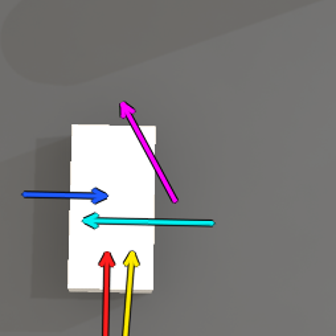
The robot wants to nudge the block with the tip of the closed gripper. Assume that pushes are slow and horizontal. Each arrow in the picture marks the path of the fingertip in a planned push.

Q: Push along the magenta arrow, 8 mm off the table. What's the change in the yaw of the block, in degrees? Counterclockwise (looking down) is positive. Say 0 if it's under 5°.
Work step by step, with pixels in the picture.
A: The push goes from (175, 200) to (123, 104).
In the picture, it goes mostly up.
The center of mass is at (111, 209).
The push's line passes right of the center of mass.
Pushing up, right of the center of mass, turns it counterclockwise.
Answer: 16
